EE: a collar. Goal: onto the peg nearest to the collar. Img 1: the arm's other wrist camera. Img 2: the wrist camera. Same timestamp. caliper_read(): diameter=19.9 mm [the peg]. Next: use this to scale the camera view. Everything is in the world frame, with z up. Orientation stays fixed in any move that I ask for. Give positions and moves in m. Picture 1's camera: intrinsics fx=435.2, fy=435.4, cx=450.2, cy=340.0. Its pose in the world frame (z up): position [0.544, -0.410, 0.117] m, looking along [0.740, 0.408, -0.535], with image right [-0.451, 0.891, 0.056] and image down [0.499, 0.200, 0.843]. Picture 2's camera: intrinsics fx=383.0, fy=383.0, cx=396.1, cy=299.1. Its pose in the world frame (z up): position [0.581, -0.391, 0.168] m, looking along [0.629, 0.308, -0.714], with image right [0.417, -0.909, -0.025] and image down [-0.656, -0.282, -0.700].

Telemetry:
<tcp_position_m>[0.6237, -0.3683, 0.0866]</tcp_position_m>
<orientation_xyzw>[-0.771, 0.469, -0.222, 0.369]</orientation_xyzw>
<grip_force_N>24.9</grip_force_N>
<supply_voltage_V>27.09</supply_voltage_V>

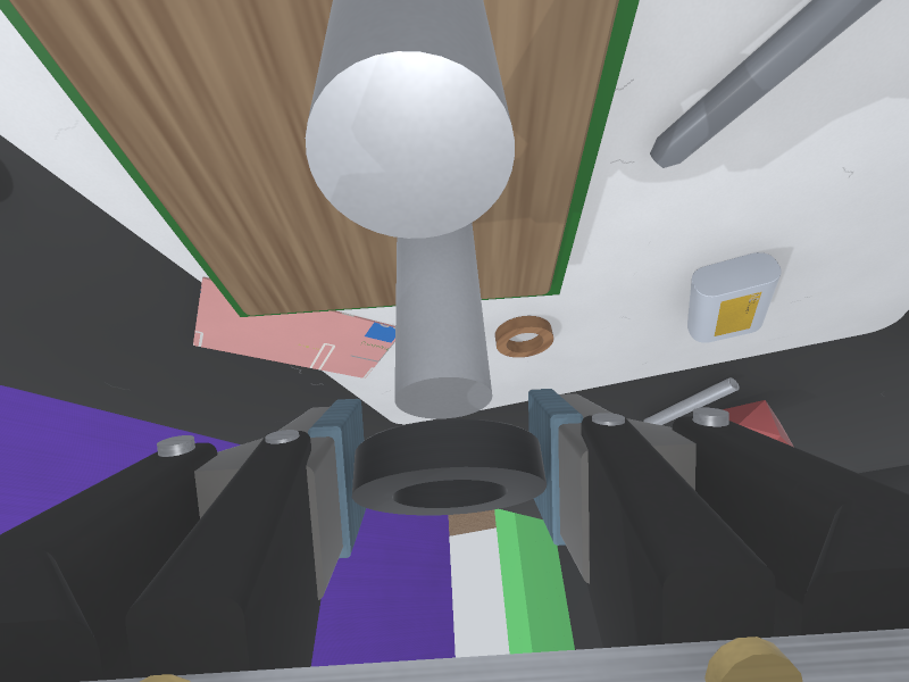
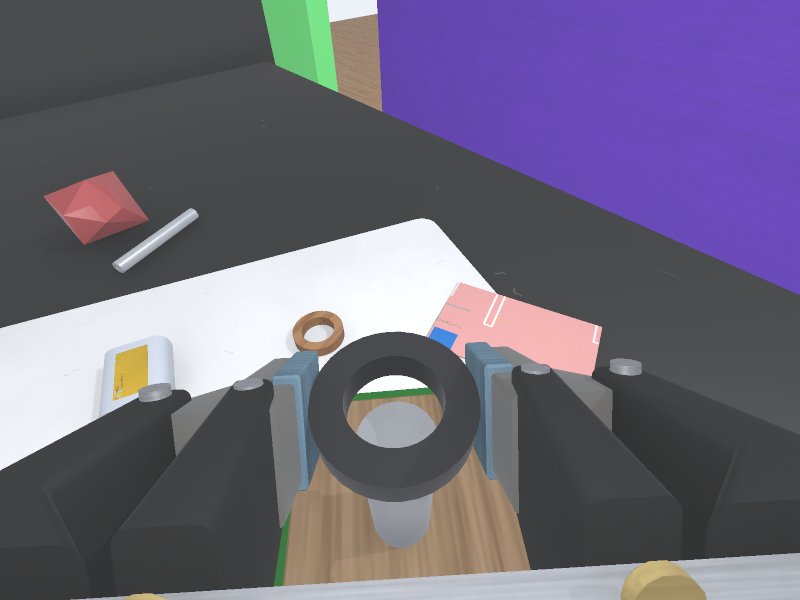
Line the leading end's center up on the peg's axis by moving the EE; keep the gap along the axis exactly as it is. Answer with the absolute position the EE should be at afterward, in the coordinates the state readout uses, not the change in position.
[0.6236, -0.3686, 0.0866]
